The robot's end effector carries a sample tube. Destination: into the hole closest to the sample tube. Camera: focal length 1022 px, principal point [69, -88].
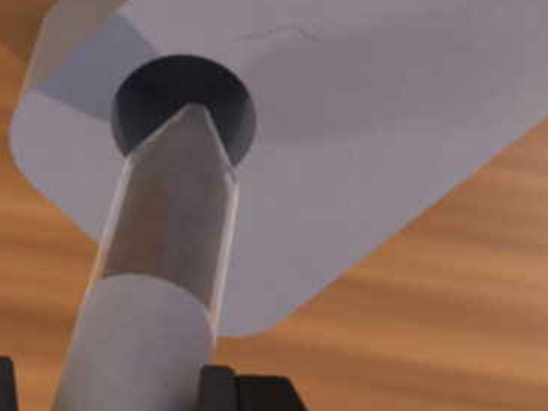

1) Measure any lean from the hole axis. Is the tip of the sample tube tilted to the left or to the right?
The tip is tilted to the right.
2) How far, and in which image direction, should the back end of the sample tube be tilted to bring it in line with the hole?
10.4° to the right
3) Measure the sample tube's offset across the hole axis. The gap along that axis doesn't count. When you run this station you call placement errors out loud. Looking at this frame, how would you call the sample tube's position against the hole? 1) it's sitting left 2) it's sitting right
2
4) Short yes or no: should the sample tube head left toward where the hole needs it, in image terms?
Yes
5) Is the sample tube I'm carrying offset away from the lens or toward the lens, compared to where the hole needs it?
It's offset toward the lens.
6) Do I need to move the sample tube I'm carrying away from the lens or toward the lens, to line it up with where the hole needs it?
I need to move it away from the lens.
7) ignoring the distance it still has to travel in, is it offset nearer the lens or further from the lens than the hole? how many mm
nearer the lens, 1.0 mm
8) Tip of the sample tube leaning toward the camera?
Yes
